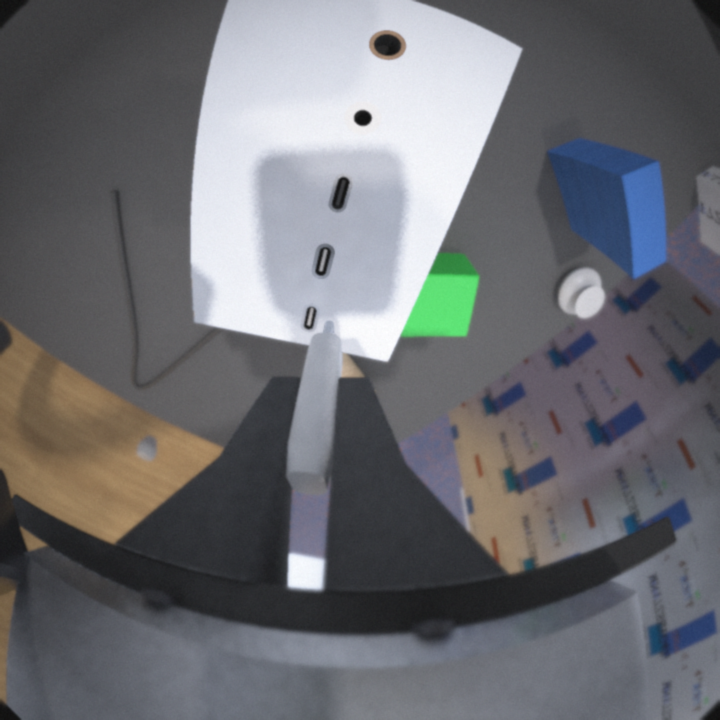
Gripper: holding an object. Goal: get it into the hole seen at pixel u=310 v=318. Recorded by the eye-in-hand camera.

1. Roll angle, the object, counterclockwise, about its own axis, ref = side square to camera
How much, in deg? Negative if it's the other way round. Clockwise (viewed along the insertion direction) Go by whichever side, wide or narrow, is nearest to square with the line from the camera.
+11
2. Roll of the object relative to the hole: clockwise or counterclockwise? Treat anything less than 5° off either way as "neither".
Counterclockwise
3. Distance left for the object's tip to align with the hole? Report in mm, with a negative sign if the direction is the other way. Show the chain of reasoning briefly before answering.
Tip at (330, 332), hole at (310, 318)
Gap along the axis ≈ 12.3 mm
Pushed straight in, it lands at (333, 306)
Its miss has a component of 20.9 px right
Scale that way ≈ 3.32 px/mm
Offset = 20.9 / 3.32 = 6.3 mm
=> +6.3
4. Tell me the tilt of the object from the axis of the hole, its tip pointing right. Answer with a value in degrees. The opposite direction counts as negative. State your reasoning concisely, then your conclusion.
Tip at (330, 332)
30 mm back along its center line: (315, 428)
If it were straight, that would be at (319, 427)
The difference has a component of 4.1 px left
At about 5.09 px/mm, that's 4.1 / 5.09 = 0.8 mm
Its tail end leans asin(0.8 / 30) = 2° that way, so its tip points right
=> +2
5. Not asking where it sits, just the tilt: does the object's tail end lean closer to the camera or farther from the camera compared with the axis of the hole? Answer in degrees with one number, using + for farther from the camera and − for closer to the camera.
+1
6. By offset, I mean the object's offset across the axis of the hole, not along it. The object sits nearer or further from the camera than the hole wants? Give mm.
Nearer, 5.6 mm.
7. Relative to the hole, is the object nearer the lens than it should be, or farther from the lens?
Nearer
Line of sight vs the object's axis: 39°
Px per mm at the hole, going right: 3.3
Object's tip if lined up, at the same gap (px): (304, 344)
